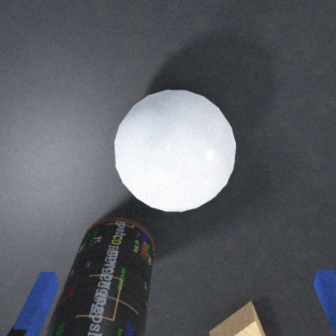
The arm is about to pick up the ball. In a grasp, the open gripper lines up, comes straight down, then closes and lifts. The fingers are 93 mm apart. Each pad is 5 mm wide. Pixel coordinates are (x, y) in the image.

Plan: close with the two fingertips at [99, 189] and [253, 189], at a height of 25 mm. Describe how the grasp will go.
It slips out as the fingers close.
